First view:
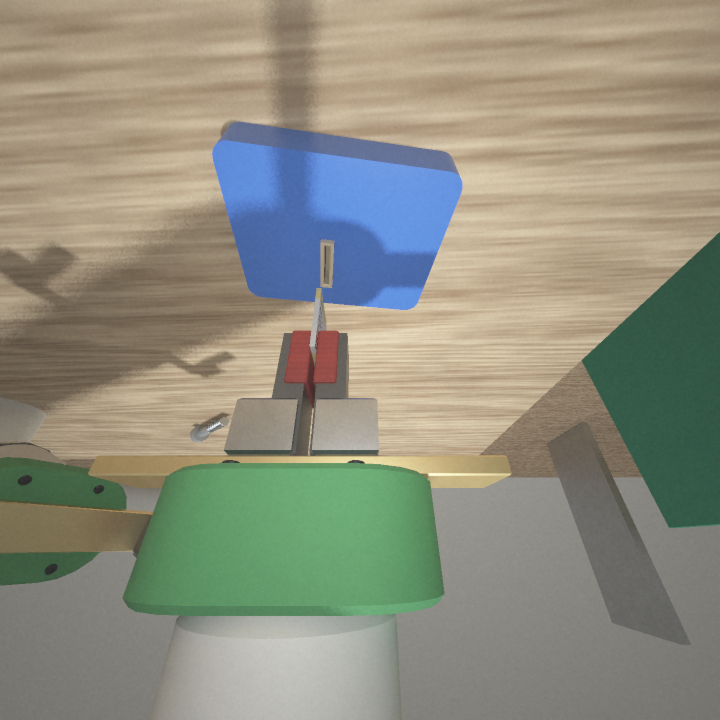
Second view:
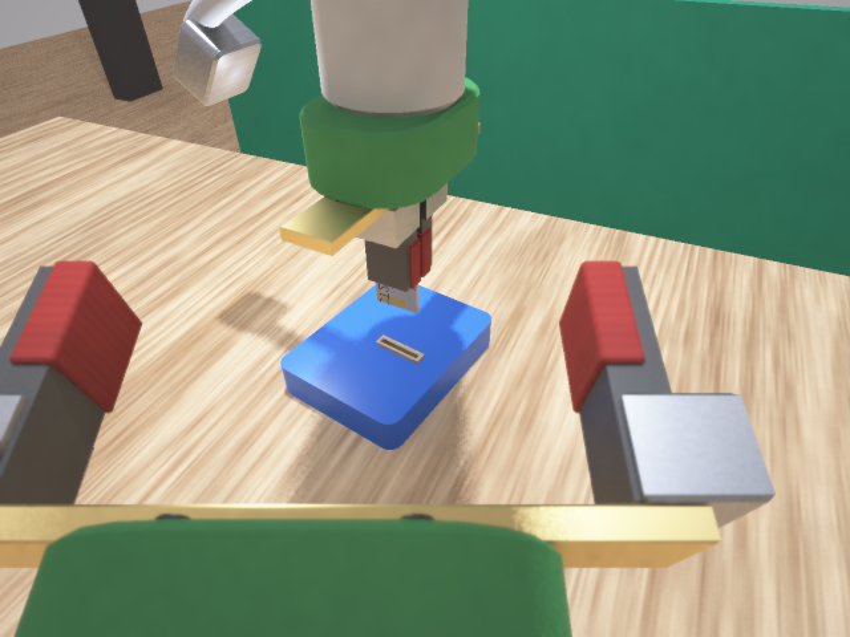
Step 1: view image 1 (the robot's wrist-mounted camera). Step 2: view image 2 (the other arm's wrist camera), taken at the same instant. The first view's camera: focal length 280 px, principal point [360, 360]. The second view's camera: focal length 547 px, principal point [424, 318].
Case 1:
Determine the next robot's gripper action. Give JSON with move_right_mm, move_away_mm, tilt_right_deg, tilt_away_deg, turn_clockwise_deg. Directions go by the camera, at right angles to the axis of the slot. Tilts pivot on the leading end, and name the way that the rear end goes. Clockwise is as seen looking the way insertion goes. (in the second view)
{"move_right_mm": -0.1, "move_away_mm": 0.1, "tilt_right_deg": -1, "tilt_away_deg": 0, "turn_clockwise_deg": 7}
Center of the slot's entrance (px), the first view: [326, 267]
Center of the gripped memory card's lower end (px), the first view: [322, 307]
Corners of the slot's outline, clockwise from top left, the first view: [324, 246], [329, 247], [328, 285], [323, 284]
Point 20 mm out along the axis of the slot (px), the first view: [323, 292]
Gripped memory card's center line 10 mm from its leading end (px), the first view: [320, 323]
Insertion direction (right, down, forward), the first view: [0.01, -0.83, 0.56]
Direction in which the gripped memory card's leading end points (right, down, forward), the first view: [0.00, -0.83, 0.55]
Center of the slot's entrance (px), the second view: [399, 347]
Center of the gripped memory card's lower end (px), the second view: [397, 306]
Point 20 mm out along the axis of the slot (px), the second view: [398, 320]
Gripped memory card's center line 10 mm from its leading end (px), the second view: [396, 290]
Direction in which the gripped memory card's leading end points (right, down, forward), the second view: [0.00, 0.77, 0.64]
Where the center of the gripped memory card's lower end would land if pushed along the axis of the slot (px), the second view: [400, 347]
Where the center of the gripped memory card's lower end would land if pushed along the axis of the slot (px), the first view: [326, 267]
